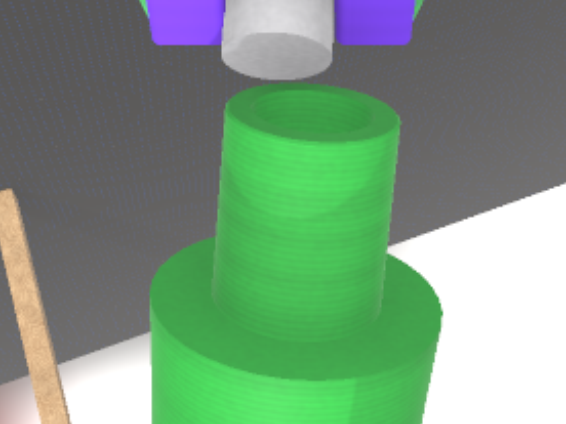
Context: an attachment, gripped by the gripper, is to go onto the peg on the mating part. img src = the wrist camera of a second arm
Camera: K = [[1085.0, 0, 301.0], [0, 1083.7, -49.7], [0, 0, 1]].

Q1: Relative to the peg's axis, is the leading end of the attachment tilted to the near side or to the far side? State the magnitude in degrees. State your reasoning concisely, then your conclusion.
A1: If it were straight, the attachment would be seen about 68° from end-on
It's seen about 109° from end-on
Its tail end leans 109 - 68 = 41° to the far side, so its leading end points to the near side
=> Near side, 41°
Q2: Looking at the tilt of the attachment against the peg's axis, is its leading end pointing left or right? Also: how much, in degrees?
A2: Right, 3°
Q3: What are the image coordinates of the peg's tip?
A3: [276, 57]
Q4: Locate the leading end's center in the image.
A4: [313, 110]
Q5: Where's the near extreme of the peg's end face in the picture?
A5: [276, 32]
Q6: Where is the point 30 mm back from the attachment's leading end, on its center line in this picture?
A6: [288, 386]
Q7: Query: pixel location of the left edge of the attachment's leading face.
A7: [225, 103]
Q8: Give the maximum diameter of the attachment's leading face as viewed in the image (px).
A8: 175 px
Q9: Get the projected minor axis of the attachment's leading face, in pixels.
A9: 59 px
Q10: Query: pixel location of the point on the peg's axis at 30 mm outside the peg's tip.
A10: [261, 373]
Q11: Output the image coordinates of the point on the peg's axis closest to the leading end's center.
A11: [274, 109]
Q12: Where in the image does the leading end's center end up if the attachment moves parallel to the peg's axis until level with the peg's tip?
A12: [314, 58]
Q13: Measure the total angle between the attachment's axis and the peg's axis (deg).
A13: 42°
